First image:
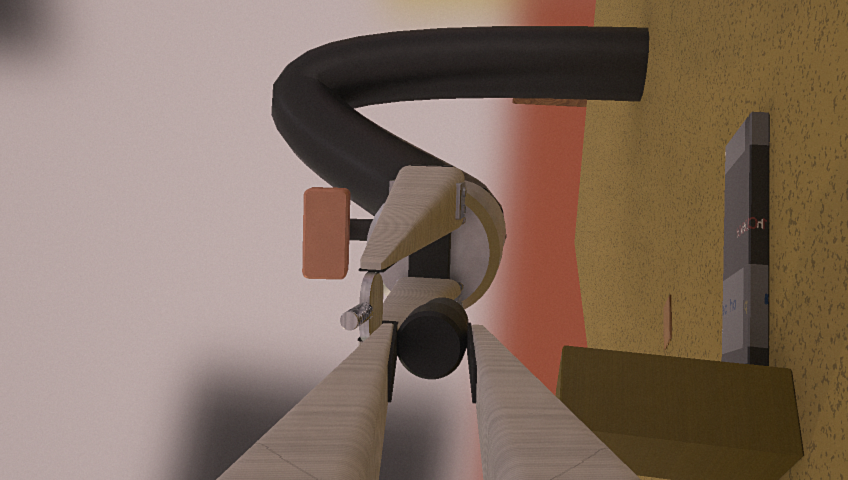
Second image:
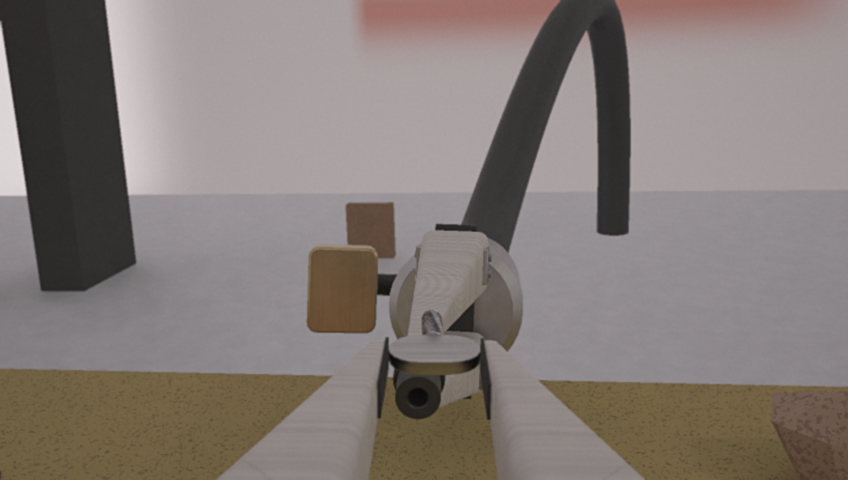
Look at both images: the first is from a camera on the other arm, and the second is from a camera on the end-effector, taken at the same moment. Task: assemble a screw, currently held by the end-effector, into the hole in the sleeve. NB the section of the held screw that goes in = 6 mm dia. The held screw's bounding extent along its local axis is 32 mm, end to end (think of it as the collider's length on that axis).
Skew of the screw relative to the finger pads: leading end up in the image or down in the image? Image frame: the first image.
up

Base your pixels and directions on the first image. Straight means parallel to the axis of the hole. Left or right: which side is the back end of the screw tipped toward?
Right

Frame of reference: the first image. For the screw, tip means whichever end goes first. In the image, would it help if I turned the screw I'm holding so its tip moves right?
Yes

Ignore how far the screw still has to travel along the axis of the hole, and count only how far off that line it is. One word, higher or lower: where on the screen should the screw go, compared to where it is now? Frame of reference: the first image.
higher

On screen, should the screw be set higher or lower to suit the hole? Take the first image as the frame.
higher

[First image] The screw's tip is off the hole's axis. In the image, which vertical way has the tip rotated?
Up

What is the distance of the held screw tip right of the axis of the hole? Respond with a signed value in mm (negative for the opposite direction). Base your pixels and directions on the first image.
-30
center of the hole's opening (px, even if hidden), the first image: (443, 322)
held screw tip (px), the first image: (349, 321)
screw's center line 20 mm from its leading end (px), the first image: (368, 309)
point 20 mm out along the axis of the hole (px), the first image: (452, 307)
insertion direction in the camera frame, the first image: [-0.17, 0.11, -0.98]
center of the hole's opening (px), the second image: (417, 398)
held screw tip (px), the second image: (431, 318)
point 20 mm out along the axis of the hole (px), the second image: (416, 429)
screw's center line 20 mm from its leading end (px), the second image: (434, 347)
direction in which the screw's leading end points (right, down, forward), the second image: [-0.02, -0.26, 0.97]
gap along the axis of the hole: 10 mm
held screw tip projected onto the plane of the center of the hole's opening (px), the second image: (431, 307)
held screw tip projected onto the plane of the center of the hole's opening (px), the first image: (339, 329)
